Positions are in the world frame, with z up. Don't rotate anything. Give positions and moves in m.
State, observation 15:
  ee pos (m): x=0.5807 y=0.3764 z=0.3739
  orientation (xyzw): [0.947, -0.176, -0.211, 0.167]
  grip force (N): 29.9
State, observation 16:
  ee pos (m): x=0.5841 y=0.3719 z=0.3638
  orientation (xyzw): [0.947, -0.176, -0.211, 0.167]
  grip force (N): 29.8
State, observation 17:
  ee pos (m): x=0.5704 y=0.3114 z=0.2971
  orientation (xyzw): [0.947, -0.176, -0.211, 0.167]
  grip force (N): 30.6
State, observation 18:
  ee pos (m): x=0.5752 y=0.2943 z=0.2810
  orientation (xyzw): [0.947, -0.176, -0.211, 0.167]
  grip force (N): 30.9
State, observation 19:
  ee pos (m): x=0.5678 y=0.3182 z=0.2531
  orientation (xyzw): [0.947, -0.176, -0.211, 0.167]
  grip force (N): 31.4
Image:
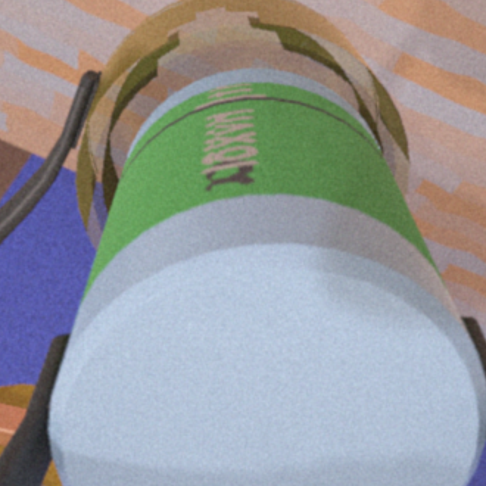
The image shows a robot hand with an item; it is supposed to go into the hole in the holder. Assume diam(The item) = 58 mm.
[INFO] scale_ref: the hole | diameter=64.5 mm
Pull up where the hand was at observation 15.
x=0.5807 y=0.3764 z=0.3739
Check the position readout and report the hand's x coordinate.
0.5678
